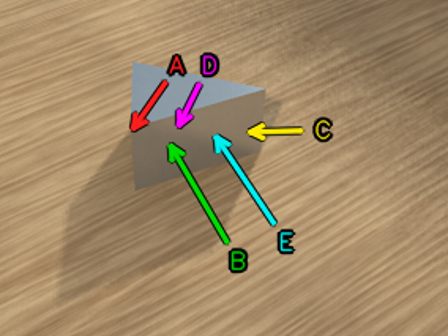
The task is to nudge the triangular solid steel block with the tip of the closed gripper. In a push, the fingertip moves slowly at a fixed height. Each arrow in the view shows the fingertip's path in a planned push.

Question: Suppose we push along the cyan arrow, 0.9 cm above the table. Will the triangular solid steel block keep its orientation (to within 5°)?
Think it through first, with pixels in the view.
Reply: The push goes from (273, 223) to (216, 137).
In the view, it goes mostly up.
The center of mass is at (176, 123). Projected to the push's height, it's at (177, 139).
The push's line passes right of the center of mass.
Pushing up, right of the center of mass, turns it counterclockwise.
Answer: No.
